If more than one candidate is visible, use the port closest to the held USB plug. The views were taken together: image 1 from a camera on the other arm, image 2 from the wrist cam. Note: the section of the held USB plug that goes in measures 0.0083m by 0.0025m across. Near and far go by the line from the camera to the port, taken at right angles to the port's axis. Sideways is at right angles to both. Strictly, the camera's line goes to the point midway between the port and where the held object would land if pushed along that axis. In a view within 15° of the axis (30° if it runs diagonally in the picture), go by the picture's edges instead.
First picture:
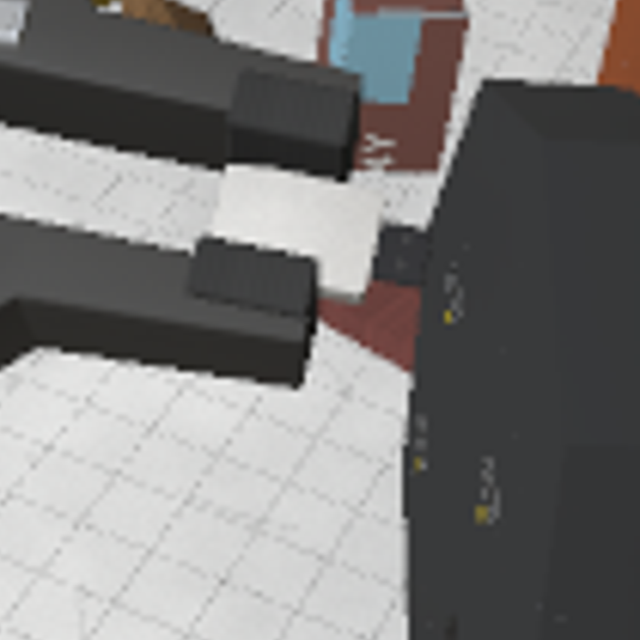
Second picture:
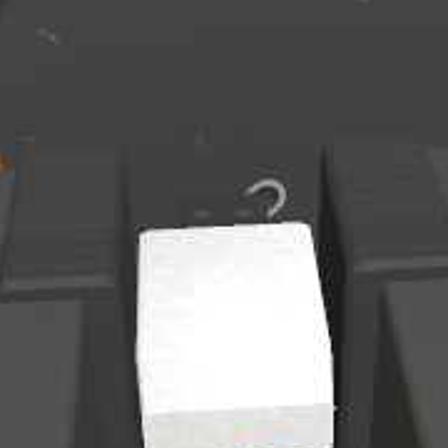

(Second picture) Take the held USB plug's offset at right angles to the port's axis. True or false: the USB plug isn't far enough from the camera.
True

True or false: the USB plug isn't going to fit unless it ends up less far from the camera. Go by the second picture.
False

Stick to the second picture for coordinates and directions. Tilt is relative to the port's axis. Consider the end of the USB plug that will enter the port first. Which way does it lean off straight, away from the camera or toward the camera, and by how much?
Toward the camera, 3°

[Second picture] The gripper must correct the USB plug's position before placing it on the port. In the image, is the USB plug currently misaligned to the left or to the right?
To the left

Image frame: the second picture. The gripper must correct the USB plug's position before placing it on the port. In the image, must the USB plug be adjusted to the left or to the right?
To the right

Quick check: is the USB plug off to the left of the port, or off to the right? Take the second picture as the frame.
It's off to the left.

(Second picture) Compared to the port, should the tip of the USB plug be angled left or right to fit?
Left.

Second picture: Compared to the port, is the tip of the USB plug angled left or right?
Right.

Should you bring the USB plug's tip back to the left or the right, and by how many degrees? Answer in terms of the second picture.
The left, 13°

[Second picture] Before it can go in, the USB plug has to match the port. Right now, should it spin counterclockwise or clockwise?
counterclockwise
